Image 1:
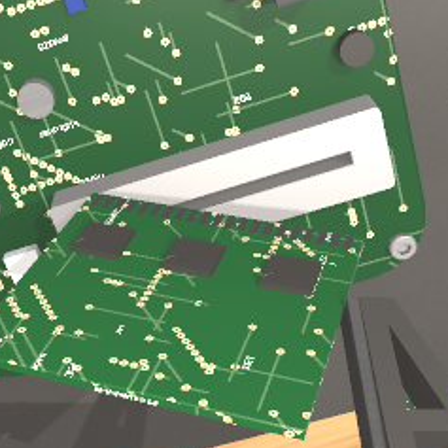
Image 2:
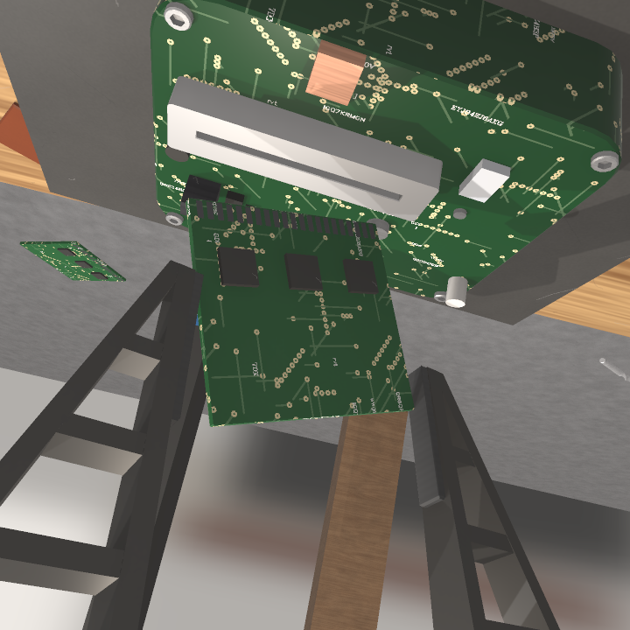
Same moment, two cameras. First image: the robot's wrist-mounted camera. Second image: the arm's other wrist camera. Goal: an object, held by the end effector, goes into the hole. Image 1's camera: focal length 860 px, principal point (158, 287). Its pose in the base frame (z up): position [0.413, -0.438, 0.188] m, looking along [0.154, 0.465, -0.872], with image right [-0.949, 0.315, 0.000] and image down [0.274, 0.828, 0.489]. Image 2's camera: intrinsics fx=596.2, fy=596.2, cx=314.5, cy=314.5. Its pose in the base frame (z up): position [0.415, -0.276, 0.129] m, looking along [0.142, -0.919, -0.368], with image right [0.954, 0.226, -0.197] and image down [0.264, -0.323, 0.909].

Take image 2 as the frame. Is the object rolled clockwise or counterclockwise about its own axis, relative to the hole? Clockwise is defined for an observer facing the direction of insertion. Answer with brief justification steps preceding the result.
Across its leading end, its midline runs from (188, 199) to (372, 224)
Matched to the hole, that would run from (181, 217) to (387, 209)
So it's rolled about 18° clockwise
So: clockwise

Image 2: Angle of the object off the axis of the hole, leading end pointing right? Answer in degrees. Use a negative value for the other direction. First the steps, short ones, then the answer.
Leading end at (289, 213)
30 mm back along its center line: (312, 354)
If it were straight, that would be at (254, 350)
The difference has a component of 57.5 px right
At about 5.34 px/mm, that's 57.5 / 5.34 = 10.8 mm
Its back end leans asin(10.8 / 30) = 21° that way, so its leading end points left
So: -21

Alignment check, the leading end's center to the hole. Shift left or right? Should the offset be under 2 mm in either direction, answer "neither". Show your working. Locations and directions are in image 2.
Leading end at (289, 213), hole at (301, 167)
Gap along the axis ≈ 10.5 mm
Pushed straight in, it lands at (299, 170)
Its miss has a component of 0.3 px left
Scale that way ≈ 4.79 px/mm
Offset = 0.3 / 4.79 = 0.1 mm
So: neither

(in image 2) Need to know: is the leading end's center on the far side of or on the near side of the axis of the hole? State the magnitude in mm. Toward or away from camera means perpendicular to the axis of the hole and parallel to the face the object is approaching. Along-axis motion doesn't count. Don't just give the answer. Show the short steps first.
Image 2: leading end at (289, 213), hole at (301, 167)
Image 1: leading end at (222, 217), hole at (220, 197)
Let g be the gap along the axis, d the offset away from image 2's camera, and s the offset to the right in image 2
s ≈ -0.1 mm
In image 2 it looks 9.4 mm out along the axis: 0.82 g + 0.57 d = 9.4
In image 1 it looks 3.1 mm out along the axis: 0.4 g - 0.9 d + 0.19 s = 3.1
Solving: g = 10.6 mm, d = 1.2 mm
So: 1.2 mm to the far side

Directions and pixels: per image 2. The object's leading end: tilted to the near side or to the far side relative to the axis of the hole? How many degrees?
1° to the near side

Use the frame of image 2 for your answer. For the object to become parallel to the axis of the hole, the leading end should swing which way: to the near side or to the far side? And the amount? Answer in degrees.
1° to the far side
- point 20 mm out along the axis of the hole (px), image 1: (229, 252)
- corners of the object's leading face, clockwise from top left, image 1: (95, 192), (363, 236), (361, 245), (95, 200)
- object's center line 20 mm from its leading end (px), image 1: (181, 289)
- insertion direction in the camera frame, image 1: [0.00, -0.49, 0.87]
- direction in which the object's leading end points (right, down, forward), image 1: [0.34, -0.56, 0.76]
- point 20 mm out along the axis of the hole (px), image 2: (280, 250)
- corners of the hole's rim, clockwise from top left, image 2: (196, 131), (402, 195), (398, 201), (196, 138)
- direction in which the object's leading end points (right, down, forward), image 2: [-0.16, -0.94, 0.29]
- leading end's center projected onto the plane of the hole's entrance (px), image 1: (218, 191)
